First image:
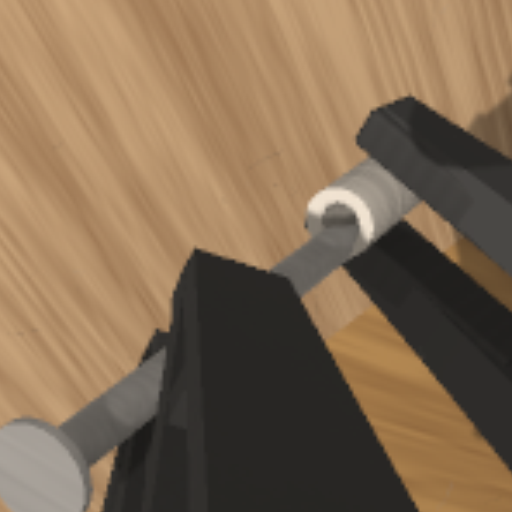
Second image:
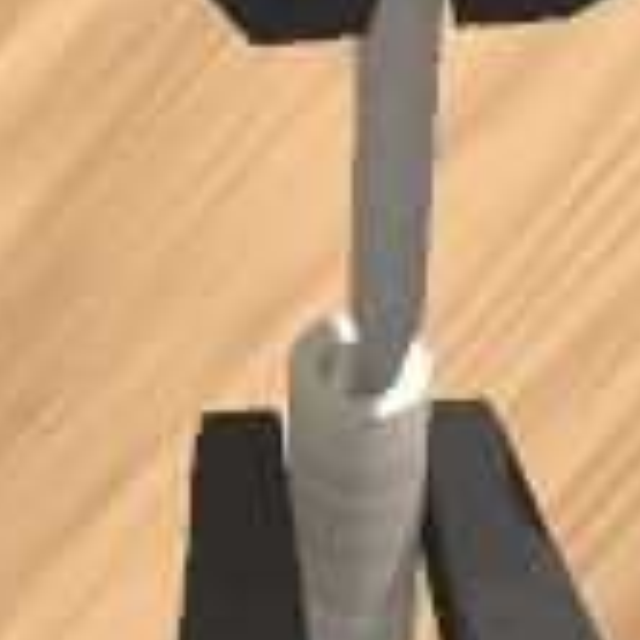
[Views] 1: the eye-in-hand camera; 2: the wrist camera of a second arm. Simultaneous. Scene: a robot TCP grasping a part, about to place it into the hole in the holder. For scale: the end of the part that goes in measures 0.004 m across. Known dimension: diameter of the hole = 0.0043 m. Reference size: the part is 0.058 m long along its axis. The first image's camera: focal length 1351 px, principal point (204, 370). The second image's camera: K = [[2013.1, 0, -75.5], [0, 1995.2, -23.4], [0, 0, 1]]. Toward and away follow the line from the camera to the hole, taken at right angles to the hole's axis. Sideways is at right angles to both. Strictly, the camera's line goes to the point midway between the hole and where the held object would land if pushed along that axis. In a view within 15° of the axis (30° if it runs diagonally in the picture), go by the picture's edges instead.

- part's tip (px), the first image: (358, 227)
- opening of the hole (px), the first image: (338, 223)
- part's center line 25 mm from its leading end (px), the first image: (246, 313)
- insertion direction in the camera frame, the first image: [0.49, -0.41, 0.77]
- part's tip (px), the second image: (383, 389)
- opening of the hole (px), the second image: (359, 364)
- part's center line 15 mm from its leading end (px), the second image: (392, 190)
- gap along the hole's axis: 0 mm
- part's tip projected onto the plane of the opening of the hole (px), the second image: (383, 391)
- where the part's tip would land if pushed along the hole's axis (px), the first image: (358, 227)
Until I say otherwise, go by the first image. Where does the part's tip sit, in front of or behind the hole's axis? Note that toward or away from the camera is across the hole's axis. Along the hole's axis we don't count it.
in front
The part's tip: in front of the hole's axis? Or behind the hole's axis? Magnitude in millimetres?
in front, 2 mm
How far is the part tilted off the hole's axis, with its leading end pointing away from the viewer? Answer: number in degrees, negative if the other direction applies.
0
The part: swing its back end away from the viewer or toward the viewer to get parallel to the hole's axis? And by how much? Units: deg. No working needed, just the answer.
0°
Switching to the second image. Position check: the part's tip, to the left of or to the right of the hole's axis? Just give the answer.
right
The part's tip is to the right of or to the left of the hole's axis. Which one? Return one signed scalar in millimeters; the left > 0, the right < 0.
-1
